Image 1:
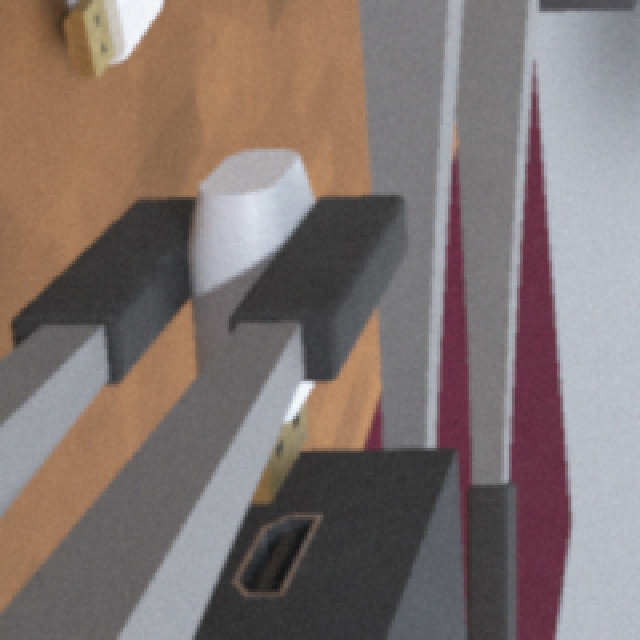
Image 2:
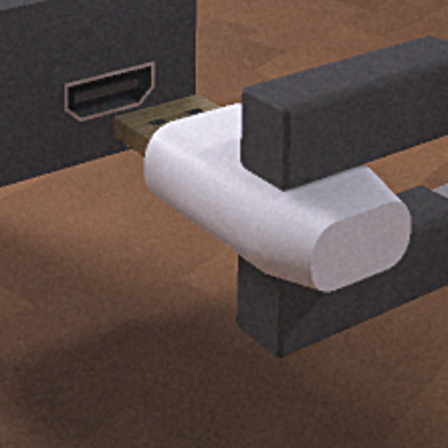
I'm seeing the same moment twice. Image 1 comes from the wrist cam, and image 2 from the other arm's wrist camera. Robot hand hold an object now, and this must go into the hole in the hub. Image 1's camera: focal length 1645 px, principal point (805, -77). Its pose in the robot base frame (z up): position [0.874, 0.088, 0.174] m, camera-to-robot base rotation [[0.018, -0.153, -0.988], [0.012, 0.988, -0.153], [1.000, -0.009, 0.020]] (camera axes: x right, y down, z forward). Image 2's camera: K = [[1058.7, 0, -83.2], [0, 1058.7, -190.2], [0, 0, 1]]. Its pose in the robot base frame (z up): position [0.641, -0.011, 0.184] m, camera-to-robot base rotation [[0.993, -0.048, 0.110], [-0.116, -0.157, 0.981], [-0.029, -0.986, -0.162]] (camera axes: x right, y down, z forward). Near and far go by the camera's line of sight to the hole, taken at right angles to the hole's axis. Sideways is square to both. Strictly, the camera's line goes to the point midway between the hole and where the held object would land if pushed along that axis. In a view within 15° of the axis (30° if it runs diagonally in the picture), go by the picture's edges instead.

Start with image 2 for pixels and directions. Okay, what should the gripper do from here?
It's lined up and straight, so slide it straight in.
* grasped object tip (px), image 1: (269, 470)
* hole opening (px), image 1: (275, 554)
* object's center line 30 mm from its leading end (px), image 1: (252, 208)
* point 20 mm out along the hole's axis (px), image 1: (263, 385)
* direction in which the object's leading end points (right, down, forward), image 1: [0.00, 0.98, 0.18]
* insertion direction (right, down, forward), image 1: [0.01, 0.98, 0.19]
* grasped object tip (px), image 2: (155, 120)
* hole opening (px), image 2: (110, 92)
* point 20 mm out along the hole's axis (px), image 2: (206, 151)
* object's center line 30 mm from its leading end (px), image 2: (331, 227)
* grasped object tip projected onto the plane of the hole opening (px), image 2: (110, 92)
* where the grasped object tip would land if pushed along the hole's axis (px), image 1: (275, 554)
